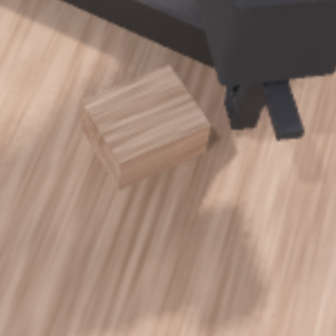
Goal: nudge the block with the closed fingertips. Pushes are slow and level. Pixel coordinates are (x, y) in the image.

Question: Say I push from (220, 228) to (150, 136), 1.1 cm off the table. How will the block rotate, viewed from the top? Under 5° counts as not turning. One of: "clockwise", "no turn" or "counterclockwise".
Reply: no turn
